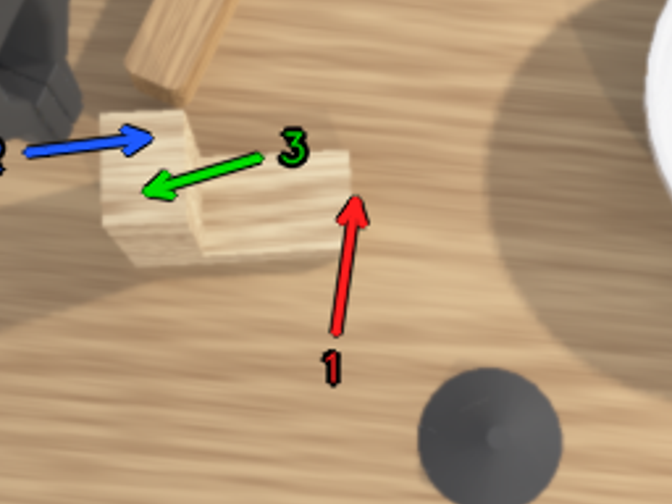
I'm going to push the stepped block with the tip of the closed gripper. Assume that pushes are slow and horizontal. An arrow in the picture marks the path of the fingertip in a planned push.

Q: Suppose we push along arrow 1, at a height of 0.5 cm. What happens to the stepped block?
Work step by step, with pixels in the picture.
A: The push goes from (336, 332) to (355, 201).
In the picture, it goes mostly up.
The center of mass is at (196, 198). Projected to the push's height, it's at (202, 213).
The push's line passes right of the center of mass.
Pushing up, right of the center of mass, turns it counterclockwise.
Answer: It slides, and turns counterclockwise by about 30° (seen from above).
